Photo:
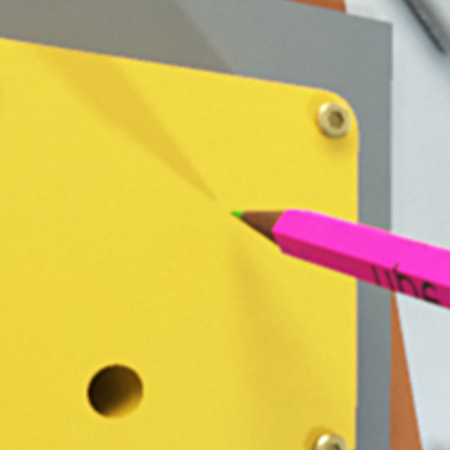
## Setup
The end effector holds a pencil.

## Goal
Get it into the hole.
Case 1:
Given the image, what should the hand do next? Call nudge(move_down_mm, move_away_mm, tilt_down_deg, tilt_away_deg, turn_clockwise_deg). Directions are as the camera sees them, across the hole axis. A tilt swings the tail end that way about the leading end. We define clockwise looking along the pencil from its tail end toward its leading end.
nudge(28.0, -20.5, -14, -6, 0)
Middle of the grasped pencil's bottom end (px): (232, 212)
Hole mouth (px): (115, 391)
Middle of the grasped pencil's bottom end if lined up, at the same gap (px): (120, 392)
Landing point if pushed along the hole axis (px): (226, 213)
